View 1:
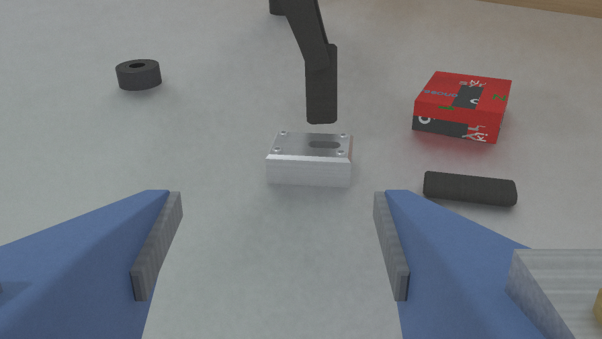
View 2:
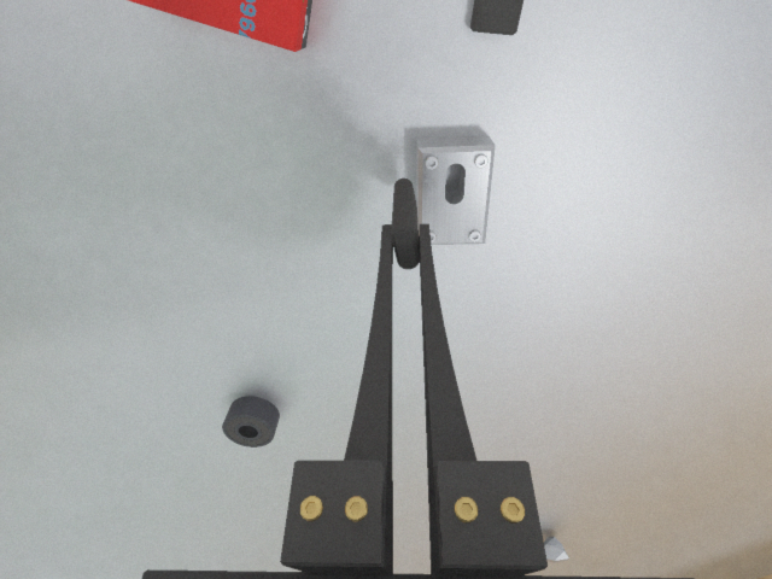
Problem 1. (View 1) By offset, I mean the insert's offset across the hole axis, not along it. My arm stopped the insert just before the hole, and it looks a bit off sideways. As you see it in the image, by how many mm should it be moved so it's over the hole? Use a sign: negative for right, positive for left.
-1.3 mm
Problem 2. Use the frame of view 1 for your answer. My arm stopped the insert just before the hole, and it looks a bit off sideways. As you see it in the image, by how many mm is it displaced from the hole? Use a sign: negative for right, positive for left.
+1.3 mm
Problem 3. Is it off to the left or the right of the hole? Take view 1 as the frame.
left
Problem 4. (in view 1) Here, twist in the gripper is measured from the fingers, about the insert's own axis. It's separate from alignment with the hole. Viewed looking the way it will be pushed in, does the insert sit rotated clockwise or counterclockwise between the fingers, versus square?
counterclockwise
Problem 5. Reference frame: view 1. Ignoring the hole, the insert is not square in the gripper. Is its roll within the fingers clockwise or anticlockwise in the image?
Anticlockwise
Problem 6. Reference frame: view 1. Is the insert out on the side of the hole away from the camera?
Yes
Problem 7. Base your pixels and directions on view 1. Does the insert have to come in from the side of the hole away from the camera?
Yes
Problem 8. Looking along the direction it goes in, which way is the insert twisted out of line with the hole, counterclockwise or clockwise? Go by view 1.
It's twisted 10° counterclockwise out of line.
